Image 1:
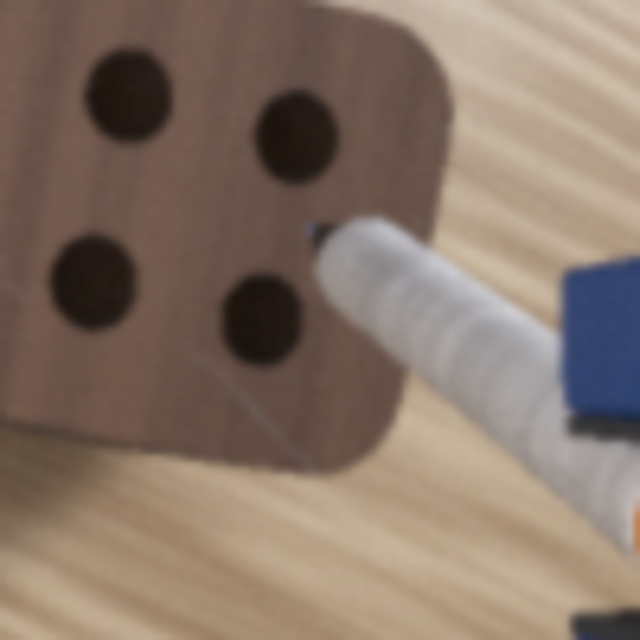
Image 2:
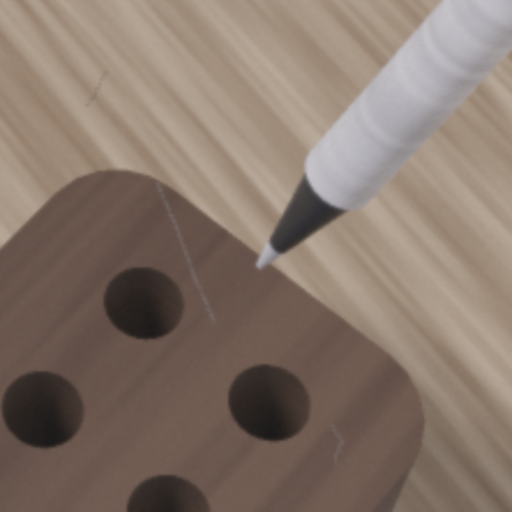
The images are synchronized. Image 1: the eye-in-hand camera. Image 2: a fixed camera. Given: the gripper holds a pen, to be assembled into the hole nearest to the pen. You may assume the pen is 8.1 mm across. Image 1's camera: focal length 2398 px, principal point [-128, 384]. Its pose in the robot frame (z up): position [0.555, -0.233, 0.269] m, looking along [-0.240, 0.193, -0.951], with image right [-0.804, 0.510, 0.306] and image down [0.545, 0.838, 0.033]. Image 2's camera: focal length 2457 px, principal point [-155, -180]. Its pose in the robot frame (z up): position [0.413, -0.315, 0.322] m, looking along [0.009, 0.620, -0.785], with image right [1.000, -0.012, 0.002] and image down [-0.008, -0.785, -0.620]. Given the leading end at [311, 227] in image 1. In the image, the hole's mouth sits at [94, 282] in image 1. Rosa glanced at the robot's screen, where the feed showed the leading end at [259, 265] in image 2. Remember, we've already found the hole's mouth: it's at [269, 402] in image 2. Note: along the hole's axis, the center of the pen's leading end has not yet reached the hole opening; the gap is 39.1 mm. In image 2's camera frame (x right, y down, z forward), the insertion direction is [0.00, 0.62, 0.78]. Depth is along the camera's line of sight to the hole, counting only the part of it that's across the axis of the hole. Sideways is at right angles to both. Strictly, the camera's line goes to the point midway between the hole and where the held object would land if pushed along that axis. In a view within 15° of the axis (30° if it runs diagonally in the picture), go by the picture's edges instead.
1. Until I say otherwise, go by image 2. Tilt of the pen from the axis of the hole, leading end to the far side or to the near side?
Near side

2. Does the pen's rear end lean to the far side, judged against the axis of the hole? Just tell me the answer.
Yes
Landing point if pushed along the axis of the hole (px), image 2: [218, 413]
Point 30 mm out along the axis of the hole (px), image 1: [219, 280]

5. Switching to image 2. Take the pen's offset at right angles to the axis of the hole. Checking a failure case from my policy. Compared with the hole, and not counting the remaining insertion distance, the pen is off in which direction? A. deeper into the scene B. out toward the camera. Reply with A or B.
B
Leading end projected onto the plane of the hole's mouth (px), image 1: [135, 237]
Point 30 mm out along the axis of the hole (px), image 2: [304, 291]

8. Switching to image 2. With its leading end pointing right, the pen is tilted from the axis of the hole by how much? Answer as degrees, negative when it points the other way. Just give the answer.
-16.5

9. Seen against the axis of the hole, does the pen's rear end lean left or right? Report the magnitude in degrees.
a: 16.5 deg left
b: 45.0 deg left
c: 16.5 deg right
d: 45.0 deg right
c
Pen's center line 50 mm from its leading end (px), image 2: [483, 17]

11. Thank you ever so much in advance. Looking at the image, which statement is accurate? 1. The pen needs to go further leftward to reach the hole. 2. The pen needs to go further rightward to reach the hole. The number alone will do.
2

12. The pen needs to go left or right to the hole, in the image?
Right

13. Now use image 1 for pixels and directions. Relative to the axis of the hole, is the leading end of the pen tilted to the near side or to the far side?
Far side

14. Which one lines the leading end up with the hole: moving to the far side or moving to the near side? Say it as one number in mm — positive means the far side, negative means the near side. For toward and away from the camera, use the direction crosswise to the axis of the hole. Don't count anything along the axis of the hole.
-5

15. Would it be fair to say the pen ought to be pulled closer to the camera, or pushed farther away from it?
pulled
